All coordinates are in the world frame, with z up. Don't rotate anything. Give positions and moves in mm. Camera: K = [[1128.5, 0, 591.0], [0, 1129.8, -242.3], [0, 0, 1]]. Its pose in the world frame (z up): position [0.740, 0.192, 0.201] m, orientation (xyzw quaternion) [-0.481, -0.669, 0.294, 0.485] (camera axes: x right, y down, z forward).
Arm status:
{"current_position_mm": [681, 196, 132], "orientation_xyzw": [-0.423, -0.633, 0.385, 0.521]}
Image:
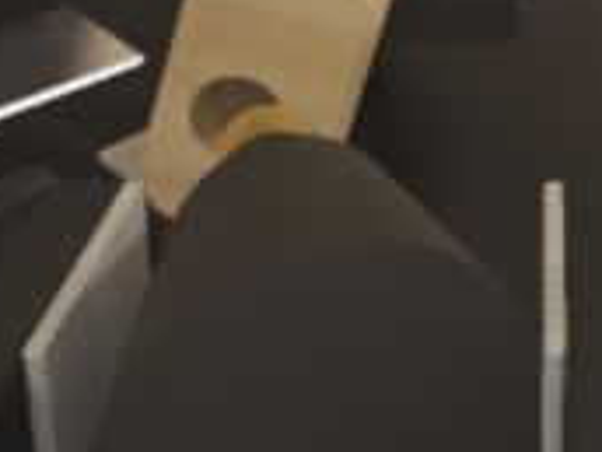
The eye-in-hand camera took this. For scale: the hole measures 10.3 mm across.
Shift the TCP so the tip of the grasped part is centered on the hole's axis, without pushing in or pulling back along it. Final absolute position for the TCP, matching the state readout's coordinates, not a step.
[681, 192, 132]
